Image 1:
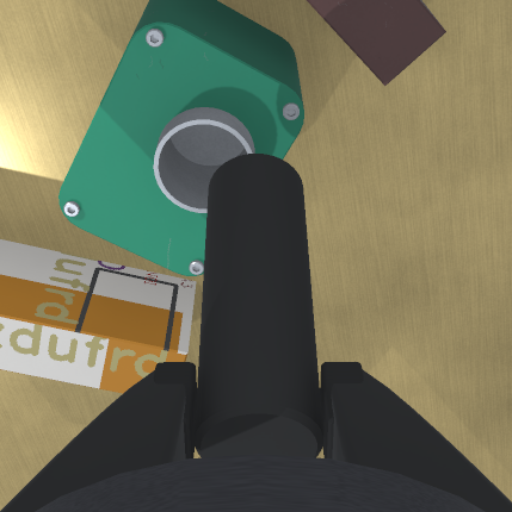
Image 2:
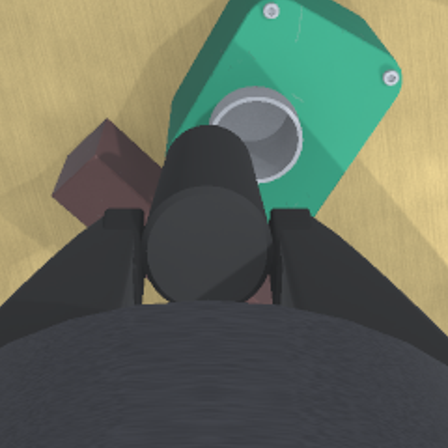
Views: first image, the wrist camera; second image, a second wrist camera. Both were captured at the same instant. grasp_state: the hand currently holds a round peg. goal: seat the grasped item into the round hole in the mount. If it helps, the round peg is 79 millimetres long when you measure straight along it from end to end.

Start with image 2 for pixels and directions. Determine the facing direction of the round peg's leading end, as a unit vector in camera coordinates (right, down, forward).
[0.02, -0.16, 0.99]
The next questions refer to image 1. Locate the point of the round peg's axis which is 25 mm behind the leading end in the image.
(256, 255)
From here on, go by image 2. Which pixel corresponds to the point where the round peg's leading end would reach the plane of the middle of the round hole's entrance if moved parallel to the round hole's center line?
(208, 144)
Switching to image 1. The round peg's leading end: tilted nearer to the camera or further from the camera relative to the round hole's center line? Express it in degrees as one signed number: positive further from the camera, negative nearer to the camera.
-13
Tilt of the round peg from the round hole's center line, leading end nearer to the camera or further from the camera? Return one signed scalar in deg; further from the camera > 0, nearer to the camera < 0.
-13
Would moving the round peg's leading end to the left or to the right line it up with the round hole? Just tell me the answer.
Left
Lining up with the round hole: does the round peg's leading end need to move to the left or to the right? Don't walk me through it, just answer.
Left
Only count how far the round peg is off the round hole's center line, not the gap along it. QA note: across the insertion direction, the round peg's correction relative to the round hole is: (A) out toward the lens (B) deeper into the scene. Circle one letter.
B
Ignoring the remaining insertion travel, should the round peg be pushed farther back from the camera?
Yes.
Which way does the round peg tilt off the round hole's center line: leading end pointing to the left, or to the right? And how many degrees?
Left, 1 degree
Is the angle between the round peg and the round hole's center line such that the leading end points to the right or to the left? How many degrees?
Left, 1 degree
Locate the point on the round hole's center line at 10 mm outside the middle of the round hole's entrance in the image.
(202, 183)
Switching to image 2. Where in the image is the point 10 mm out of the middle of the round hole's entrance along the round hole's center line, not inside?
(257, 154)
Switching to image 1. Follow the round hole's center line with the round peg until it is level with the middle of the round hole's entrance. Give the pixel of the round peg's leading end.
(255, 164)
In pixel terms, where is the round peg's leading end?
(255, 189)
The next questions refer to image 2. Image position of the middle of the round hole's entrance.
(255, 141)
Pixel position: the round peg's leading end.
(208, 167)
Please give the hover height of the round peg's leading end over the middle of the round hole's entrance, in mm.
16.5 mm
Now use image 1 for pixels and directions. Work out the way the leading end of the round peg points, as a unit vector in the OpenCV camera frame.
[0.01, -0.71, 0.71]
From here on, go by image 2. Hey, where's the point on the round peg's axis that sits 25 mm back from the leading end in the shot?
(207, 187)
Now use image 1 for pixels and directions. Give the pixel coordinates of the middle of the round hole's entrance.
(204, 167)
